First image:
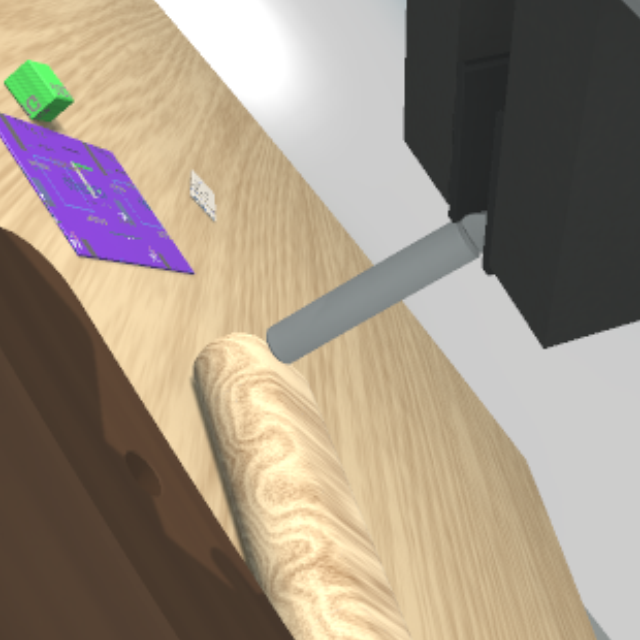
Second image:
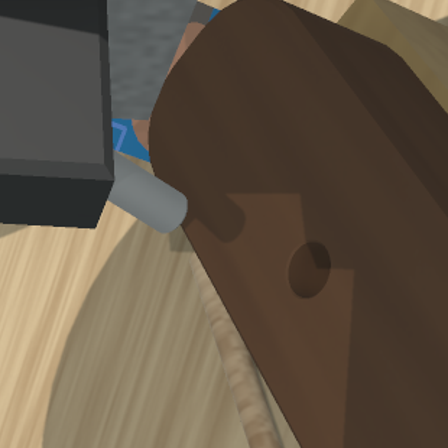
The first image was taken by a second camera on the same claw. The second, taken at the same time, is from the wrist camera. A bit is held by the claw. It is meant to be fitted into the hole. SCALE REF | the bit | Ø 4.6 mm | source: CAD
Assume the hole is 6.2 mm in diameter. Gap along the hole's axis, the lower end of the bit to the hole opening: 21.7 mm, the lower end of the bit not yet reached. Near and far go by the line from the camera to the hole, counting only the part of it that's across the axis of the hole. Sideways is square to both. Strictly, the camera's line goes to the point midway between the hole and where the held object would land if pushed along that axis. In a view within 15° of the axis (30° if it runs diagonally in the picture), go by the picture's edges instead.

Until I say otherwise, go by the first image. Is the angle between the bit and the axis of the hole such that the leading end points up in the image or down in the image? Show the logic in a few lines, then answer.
Leading end at x=276, y=347
20 mm back along its center line: x=433, y=257
If it were straight, that would be at x=426, y=237
The difference has a component of 19.5 px down in the image
At about 9.68 px/mm, that's 19.5 / 9.68 = 2.0 mm
Its rear end leans asin(2.0 / 20) = 6° that way, so its leading end points up in the image
=> Up

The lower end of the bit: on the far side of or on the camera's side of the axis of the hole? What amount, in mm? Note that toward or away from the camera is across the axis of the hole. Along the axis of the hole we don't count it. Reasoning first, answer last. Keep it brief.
The first image: leading end at x=276, y=347, hole at x=144, y=473
The second image: leading end at x=174, y=215, hole at x=307, y=269
Let g be the gap along the axis, d the offset away from the first image's camera, and s the offset downward in the first image
s ≈ -2.3 mm
In the first image it looks 19.3 mm out along the axis: 0.92 g + 0.38 d = 19.3
In the second image it looks -0.9 mm across the axis (down is positive): 0.95 d - 0.31 s = -0.9
Solving: g = 21.7 mm, d = -1.7 mm
=> 1.7 mm to the camera's side

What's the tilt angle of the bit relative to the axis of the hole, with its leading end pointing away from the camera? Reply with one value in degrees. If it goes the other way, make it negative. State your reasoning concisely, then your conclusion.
If it were straight, the bit would be seen about 76° from end-on
It's seen about 67° from end-on
Its rear end leans 76 - 67 = 9° towards the camera, so its leading end points away from the camera
=> 9

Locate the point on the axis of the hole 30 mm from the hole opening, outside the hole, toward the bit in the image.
x=352, y=317

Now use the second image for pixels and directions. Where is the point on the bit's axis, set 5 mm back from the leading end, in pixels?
x=138, y=192

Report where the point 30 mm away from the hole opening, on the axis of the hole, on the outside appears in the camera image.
x=92, y=196

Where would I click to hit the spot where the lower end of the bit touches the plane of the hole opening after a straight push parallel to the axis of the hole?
x=327, y=267

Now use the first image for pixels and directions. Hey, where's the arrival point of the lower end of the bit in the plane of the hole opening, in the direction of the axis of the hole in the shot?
x=128, y=460

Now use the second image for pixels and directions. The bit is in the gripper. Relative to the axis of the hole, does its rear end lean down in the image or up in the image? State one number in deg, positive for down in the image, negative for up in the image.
-11

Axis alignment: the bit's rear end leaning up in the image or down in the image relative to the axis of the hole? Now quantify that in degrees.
11° up
